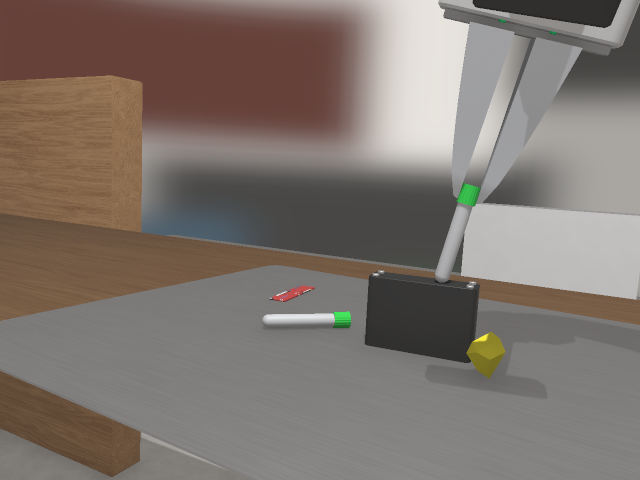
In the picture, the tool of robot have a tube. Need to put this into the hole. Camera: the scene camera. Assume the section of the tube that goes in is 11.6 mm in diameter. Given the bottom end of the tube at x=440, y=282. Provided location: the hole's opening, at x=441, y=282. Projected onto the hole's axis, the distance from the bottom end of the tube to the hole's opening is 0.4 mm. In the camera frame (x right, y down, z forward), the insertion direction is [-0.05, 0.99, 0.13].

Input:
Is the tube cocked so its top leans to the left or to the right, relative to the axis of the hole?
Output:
Right
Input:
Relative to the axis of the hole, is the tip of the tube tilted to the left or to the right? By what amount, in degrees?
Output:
Left, 13.0 degrees
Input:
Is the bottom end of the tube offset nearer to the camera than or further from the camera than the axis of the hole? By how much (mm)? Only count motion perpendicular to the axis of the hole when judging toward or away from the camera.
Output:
Can't tell exactly from this view: probably between 8.0 mm nearer and 10.0 mm further. A closer look or another angle would help.
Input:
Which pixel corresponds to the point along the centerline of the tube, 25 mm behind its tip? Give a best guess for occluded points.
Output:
x=449, y=252
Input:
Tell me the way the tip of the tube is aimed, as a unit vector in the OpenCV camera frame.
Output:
[-0.27, 0.95, 0.17]
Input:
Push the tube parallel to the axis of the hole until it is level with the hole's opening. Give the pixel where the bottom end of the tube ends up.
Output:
x=440, y=282
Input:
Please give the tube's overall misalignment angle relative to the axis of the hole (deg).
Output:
13.0 degrees
